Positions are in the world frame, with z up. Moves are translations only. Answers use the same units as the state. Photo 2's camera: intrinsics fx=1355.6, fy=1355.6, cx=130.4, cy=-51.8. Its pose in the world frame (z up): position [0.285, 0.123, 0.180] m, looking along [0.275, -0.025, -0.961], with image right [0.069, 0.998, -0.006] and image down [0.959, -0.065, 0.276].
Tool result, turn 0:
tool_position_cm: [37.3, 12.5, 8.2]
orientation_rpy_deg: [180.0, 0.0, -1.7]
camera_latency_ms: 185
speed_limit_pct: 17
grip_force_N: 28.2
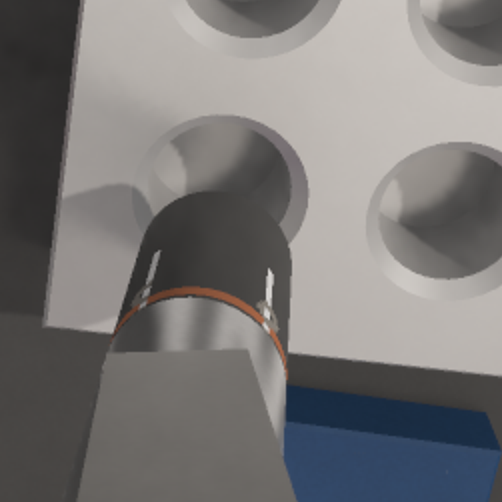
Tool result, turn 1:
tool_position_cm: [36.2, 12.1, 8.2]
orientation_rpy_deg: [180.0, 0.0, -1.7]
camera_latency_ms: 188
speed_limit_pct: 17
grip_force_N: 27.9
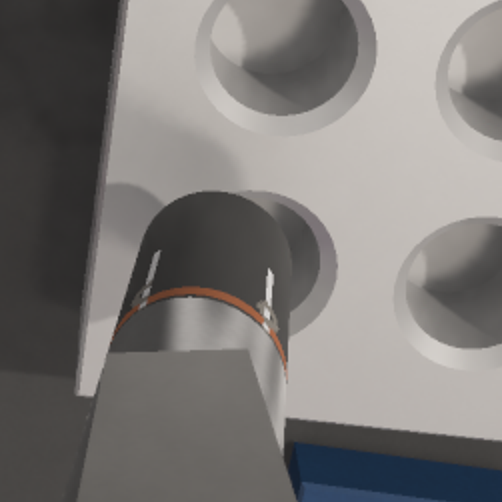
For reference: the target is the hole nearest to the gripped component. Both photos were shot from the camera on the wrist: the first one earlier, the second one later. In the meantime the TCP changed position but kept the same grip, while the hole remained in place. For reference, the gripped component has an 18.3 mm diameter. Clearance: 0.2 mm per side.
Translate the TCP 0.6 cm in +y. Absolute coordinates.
[36.2, 12.7, 8.2]
